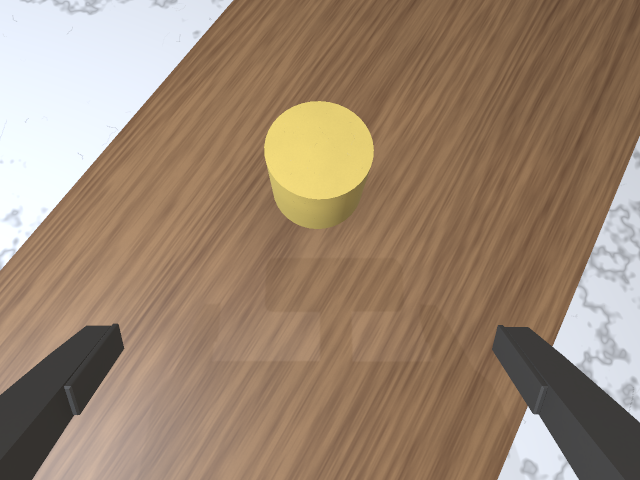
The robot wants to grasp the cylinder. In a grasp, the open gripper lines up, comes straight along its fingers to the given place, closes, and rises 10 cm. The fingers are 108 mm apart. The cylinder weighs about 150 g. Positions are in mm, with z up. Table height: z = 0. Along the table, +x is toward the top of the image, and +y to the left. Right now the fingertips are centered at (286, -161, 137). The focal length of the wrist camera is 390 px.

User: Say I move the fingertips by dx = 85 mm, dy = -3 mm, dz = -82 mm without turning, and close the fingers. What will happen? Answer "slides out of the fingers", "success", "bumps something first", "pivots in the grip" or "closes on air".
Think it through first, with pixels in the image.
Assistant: Open fingertips: (219, 183) and (414, 185)
Their height above the table: 54 mm
Way in: clear.
The fingers overlap it by 3 mm from their tips.
They meet a corner or a slope.
That's too steep for friction to hold.
Answer: slides out of the fingers

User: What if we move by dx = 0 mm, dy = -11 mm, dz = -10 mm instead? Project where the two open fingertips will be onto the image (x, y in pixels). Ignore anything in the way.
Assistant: (173, 337) and (515, 338)

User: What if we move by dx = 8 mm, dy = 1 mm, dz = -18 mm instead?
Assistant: (146, 314) and (464, 315)

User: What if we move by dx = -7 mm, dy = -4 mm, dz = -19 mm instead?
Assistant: (157, 359) and (481, 360)

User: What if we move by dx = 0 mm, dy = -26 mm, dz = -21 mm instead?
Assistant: (226, 338) and (539, 339)

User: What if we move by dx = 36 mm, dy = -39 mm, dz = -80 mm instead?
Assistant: (280, 269) and (489, 271)

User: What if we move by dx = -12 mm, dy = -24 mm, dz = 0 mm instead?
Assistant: (204, 378) and (583, 378)

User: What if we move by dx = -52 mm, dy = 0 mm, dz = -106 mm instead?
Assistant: (203, 449) and (413, 448)

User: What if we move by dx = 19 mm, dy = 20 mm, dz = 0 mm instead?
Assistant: (64, 270) and (422, 272)
